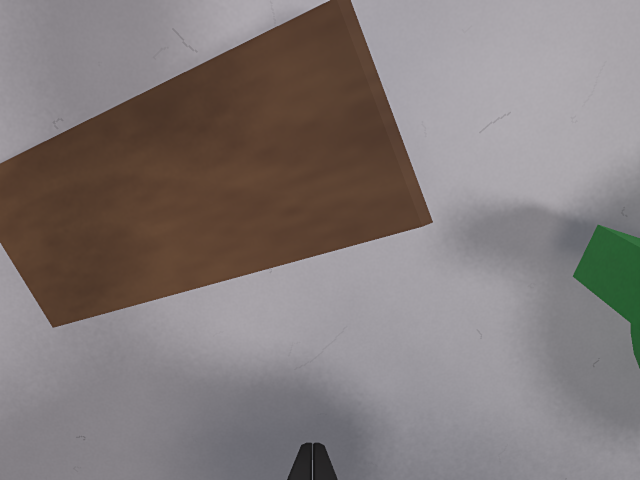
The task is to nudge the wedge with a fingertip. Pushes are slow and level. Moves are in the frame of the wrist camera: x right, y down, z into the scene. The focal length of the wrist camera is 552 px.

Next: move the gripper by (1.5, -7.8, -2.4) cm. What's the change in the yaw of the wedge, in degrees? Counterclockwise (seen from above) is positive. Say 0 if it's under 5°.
28
